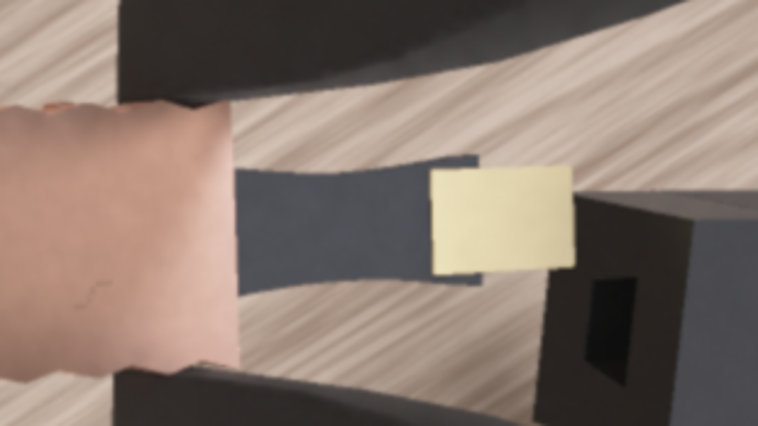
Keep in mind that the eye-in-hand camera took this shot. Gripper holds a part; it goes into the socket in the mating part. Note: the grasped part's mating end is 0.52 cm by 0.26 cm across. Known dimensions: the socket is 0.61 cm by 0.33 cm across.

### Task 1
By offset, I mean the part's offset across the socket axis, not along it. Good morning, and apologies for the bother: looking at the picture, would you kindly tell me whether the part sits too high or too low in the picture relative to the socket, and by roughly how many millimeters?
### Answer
Too high, by 5.9 mm
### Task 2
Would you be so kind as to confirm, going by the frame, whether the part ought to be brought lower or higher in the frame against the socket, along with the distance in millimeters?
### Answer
Lower, 5.9 mm
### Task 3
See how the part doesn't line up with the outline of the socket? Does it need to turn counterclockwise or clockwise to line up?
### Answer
clockwise
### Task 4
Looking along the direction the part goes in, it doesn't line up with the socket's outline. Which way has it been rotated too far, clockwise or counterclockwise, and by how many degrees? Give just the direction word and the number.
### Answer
counterclockwise 9.0
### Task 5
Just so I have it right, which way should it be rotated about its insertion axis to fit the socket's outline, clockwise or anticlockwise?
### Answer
Clockwise
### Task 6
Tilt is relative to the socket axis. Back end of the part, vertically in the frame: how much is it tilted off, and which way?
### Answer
1.9°, down
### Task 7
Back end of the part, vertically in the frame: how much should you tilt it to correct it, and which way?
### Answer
1.9°, up
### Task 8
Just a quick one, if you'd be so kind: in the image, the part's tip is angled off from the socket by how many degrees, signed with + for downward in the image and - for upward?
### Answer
-1.9°
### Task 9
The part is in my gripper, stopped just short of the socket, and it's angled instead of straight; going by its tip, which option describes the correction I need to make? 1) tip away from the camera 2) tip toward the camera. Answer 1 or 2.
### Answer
2
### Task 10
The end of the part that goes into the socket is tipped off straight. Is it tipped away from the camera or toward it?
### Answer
away
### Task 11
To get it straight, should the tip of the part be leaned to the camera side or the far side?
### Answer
Lean it 2.0° to the camera side.
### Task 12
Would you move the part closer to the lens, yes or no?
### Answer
No
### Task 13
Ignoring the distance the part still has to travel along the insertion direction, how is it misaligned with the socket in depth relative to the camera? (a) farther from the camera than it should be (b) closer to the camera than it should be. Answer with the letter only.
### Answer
b
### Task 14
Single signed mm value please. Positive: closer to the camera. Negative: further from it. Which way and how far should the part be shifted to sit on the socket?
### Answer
-1.5
